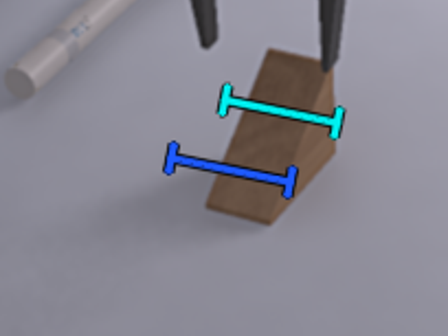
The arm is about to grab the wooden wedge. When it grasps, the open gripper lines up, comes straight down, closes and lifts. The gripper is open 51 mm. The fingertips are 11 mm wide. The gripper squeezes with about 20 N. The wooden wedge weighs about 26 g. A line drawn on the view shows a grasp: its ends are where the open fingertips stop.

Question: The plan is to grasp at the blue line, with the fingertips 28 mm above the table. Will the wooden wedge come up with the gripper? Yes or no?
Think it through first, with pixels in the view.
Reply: Open fingertips: (171, 158) and (290, 182)
Way in: clear.
Between the pads: nothing. They close 25 mm short of it.
Answer: No
